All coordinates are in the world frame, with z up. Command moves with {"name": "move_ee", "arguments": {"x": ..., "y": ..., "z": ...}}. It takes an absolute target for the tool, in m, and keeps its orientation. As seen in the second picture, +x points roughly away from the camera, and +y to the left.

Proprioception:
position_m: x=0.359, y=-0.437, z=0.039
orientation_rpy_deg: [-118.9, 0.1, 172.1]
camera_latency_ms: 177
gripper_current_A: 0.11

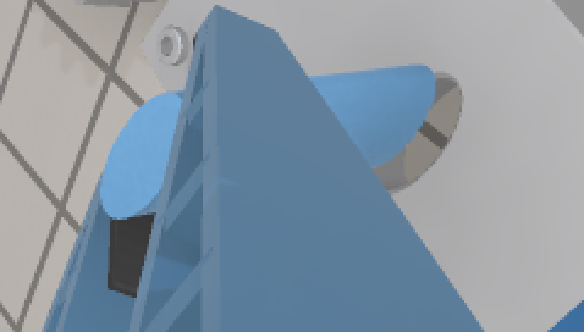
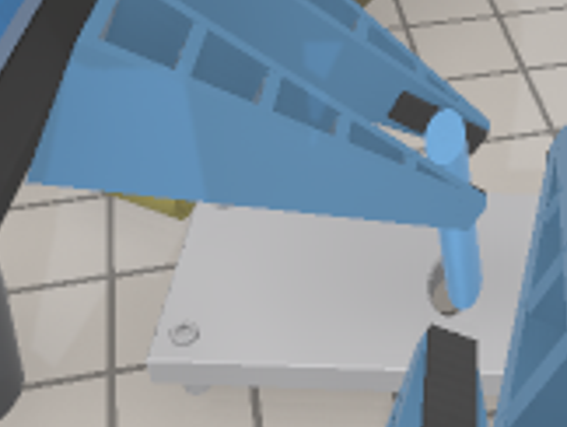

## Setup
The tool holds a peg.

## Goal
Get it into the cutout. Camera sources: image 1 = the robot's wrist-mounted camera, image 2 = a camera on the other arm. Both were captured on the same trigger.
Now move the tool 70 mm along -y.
{"name": "move_ee", "arguments": {"x": 0.359, "y": -0.507, "z": 0.039}}
